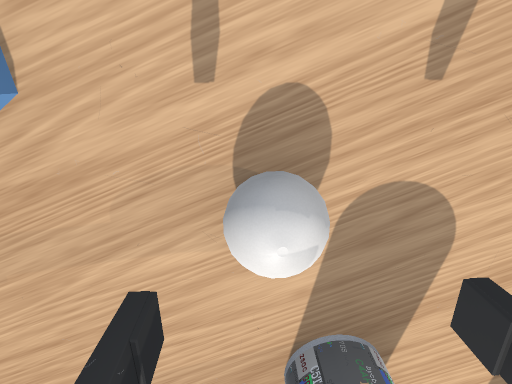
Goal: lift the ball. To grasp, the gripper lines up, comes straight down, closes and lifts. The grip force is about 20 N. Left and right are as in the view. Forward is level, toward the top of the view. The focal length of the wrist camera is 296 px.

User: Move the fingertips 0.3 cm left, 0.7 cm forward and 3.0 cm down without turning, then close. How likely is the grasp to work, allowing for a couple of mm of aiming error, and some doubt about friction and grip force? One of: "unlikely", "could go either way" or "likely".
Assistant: unlikely

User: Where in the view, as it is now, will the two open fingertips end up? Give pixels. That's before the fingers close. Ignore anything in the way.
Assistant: (170, 251) and (407, 242)

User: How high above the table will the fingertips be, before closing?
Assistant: 4.8 cm
